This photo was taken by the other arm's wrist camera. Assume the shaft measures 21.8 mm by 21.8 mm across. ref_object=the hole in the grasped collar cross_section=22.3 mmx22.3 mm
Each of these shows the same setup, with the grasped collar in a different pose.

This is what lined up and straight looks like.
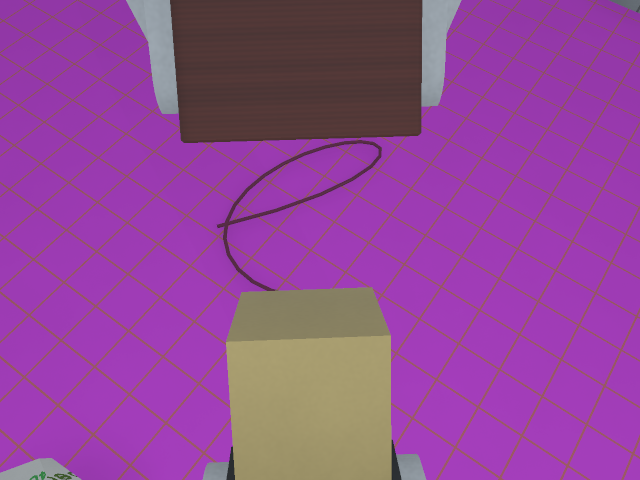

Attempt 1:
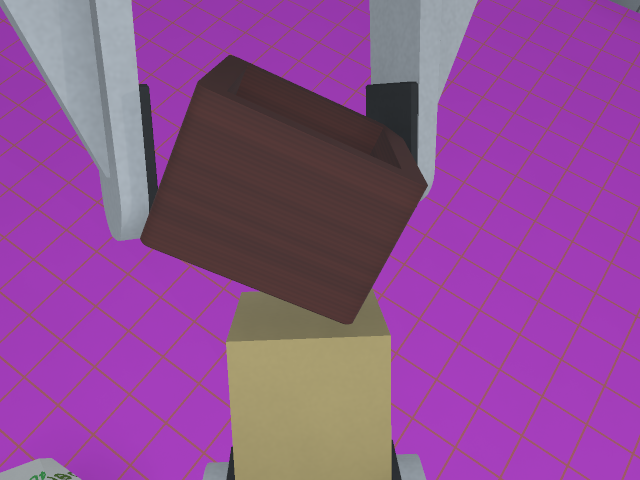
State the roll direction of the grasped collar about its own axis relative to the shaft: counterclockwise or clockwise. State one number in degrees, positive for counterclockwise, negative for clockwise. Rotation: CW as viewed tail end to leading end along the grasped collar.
1
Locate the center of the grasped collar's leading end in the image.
(258, 241)
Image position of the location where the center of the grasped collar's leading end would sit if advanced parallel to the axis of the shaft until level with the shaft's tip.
(262, 313)

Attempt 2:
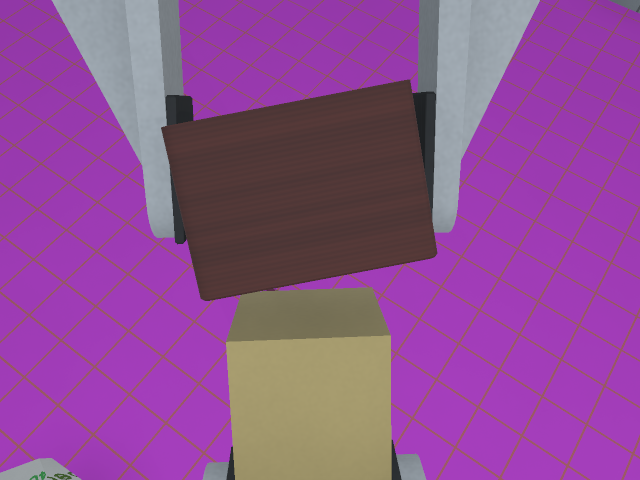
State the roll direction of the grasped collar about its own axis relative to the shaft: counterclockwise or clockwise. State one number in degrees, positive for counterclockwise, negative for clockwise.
0
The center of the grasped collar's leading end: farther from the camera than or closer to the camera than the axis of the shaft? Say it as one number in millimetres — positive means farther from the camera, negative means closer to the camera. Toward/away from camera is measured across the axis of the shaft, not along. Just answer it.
-3.9
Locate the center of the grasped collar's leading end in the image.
(316, 255)
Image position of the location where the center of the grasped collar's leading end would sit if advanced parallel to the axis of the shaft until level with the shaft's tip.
(318, 319)

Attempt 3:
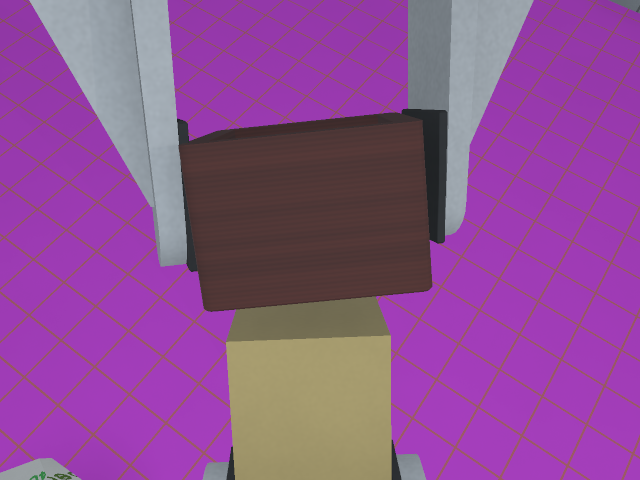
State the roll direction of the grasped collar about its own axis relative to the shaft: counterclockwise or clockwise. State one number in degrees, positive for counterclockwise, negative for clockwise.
-2
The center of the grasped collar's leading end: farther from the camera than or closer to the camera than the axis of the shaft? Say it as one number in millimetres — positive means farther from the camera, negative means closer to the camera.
-1.1
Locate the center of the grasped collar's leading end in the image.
(318, 269)
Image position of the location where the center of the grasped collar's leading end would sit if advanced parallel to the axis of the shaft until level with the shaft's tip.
(319, 313)

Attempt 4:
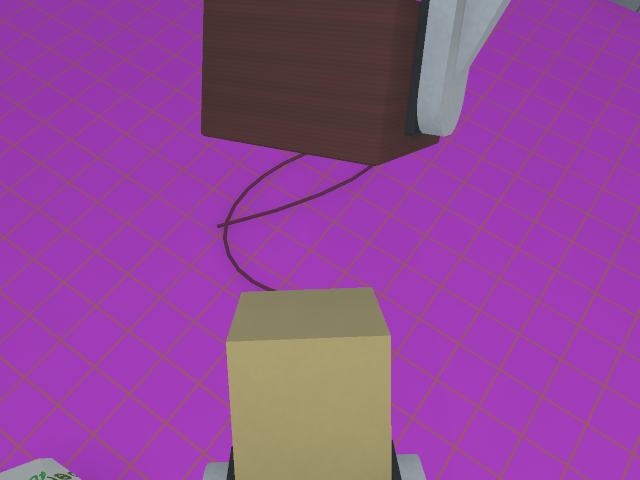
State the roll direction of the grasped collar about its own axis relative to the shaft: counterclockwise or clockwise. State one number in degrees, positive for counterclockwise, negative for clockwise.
-29
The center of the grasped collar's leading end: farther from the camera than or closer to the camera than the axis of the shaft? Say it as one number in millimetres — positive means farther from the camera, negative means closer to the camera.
10.6
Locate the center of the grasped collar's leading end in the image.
(326, 139)
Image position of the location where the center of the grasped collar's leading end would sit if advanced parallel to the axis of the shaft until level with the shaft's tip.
(330, 289)

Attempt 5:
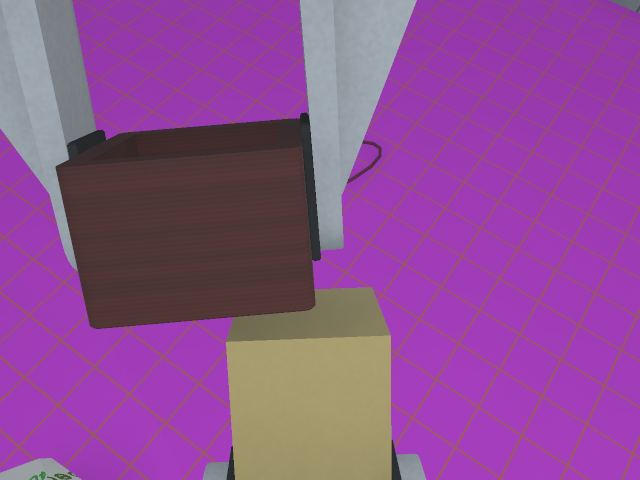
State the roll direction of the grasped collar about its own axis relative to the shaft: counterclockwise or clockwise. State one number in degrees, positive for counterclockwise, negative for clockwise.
0
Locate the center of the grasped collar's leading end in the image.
(216, 278)
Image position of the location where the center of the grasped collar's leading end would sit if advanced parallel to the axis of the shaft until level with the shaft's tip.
(218, 314)

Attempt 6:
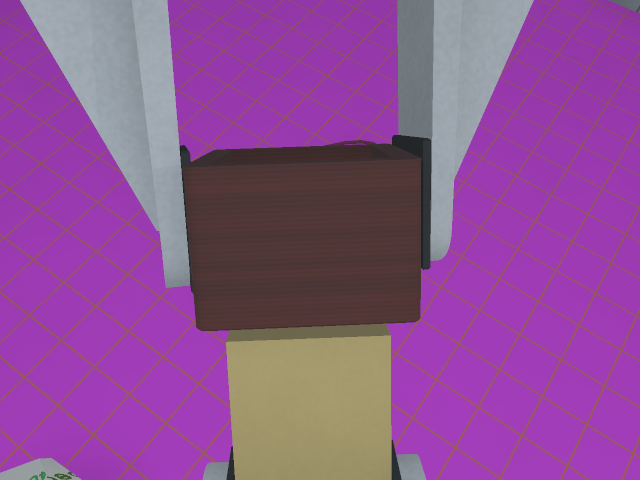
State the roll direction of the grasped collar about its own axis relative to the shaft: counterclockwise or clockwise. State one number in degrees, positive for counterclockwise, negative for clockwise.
0
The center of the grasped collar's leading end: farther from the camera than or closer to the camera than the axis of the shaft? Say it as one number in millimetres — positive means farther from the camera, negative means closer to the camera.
0.0
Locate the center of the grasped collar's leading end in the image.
(307, 293)
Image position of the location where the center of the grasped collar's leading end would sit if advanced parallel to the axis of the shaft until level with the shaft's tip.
(308, 311)

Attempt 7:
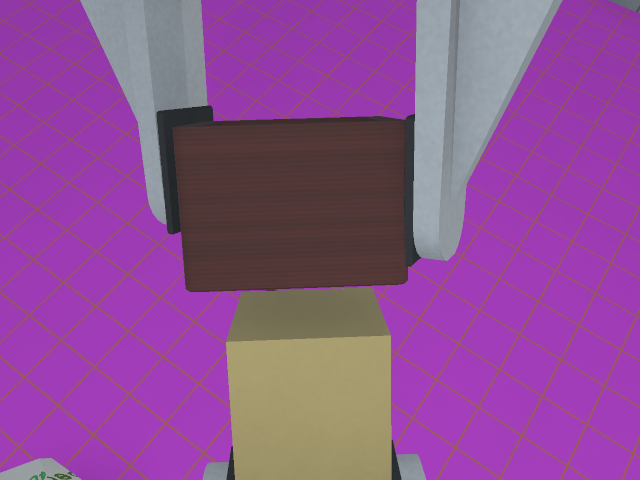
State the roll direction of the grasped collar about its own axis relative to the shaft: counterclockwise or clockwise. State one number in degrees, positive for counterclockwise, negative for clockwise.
0
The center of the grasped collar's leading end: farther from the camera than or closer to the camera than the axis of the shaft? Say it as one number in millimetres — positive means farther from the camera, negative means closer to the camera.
1.9
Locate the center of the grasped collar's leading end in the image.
(297, 260)
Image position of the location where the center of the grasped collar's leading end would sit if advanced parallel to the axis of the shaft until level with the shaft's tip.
(299, 307)
